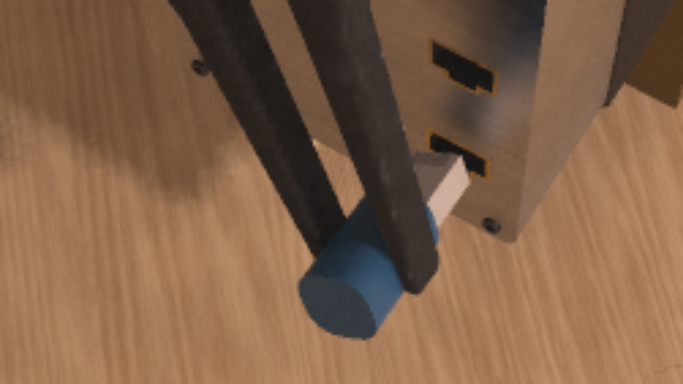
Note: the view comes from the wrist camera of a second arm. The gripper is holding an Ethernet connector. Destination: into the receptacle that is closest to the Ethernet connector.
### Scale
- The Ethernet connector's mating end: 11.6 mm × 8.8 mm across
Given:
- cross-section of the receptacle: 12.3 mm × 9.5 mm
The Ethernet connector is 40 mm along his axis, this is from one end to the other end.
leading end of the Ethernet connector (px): (439, 165)
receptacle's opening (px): (458, 154)
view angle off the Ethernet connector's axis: 50.4°
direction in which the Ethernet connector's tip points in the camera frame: [0.46, -0.61, 0.64]
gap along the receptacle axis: 5 mm
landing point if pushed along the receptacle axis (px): (452, 146)
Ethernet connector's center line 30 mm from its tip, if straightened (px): (355, 289)
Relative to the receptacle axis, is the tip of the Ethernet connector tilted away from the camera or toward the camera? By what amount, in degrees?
away, 15.4°
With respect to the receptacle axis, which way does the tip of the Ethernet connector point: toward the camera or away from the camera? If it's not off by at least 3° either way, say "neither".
away
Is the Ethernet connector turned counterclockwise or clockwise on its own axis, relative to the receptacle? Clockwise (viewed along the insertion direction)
counterclockwise
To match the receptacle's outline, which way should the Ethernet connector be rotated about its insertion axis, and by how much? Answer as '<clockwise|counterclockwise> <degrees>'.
clockwise 27.0
